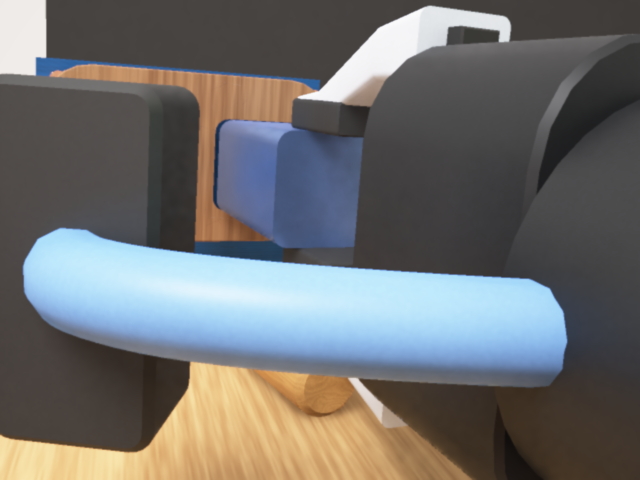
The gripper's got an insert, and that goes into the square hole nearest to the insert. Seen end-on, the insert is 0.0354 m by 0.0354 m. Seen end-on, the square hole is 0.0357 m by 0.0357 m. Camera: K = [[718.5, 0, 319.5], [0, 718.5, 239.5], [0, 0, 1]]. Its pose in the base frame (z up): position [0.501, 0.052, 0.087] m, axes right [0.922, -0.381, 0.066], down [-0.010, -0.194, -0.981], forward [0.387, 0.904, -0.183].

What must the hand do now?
It's lined up and straight, so guide it straight in.
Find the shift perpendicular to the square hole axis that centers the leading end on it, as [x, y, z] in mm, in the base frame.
[-0.1, 0.0, 0.0]
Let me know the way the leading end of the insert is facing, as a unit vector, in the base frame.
[0.00, 1.00, 0.00]
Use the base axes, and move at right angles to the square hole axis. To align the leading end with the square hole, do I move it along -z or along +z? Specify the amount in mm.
0 mm
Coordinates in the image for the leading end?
(262, 167)
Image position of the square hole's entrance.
(258, 166)
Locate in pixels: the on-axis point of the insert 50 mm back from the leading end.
(310, 184)
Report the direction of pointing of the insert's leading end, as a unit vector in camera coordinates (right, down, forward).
[-0.38, -0.20, 0.90]
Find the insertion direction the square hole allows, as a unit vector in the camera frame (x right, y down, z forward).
[-0.38, -0.19, 0.90]
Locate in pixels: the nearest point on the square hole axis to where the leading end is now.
(262, 167)
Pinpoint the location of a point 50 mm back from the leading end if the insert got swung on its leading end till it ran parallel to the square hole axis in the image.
(310, 183)
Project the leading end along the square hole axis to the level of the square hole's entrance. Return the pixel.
(258, 166)
